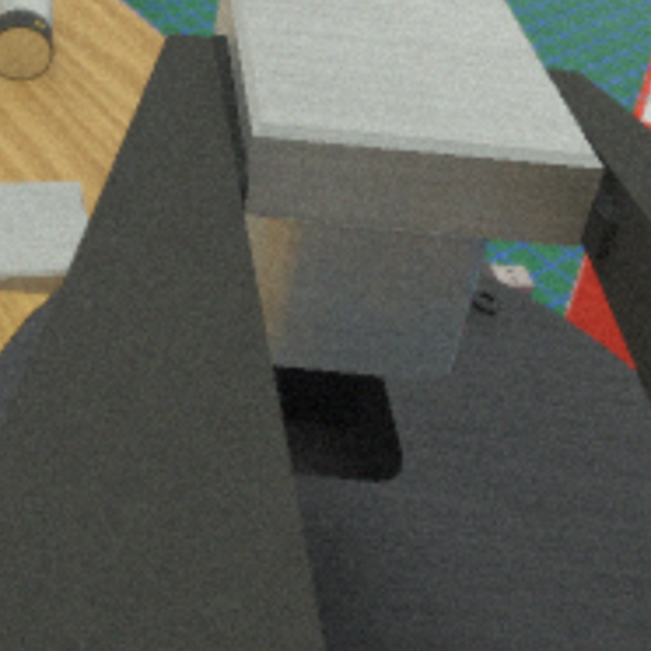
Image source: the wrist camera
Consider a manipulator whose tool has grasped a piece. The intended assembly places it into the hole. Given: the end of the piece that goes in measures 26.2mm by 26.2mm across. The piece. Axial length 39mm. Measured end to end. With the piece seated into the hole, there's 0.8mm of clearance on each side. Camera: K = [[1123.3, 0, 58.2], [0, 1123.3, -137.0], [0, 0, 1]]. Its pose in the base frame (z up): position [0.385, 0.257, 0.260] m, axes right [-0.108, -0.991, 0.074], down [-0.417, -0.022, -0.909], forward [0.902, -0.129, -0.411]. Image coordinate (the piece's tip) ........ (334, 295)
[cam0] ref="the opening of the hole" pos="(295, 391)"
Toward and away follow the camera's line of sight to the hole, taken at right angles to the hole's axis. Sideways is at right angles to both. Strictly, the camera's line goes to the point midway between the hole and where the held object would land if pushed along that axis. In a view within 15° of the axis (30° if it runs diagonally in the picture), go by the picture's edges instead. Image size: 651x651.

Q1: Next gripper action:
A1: Move the piece 2.2 mm left and 6.8 mm away from the camera. Then guide it straight in.
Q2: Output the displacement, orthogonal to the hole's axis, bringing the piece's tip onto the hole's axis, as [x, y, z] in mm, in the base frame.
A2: [7.1, -1.2, 0.0]
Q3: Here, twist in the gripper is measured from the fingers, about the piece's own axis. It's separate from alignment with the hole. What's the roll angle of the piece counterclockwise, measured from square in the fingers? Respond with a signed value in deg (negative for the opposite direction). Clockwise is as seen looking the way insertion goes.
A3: 0
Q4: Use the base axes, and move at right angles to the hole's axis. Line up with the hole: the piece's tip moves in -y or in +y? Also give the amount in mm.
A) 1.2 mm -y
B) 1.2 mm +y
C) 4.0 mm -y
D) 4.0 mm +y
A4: A
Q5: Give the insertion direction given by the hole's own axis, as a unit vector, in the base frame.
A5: [0.00, 0.00, -1.00]
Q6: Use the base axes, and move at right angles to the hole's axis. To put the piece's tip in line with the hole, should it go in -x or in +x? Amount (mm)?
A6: +x, 7.1 mm
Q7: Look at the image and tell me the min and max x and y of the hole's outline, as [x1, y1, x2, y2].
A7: [196, 310, 410, 485]
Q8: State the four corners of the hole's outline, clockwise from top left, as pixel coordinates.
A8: (196, 310), (370, 327), (410, 485), (208, 465)
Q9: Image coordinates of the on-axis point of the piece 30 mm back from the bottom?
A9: (377, 111)
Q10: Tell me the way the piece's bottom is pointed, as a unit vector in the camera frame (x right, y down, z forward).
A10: [-0.07, 0.91, 0.41]
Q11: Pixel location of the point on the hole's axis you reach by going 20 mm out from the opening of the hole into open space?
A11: (318, 290)
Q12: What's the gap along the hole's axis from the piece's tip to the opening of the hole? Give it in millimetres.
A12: 26.2 mm
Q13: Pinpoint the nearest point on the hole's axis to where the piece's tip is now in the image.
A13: (325, 256)
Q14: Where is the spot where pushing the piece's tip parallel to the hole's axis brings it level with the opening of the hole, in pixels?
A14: (302, 433)
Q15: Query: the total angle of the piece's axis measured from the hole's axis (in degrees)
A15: 0°
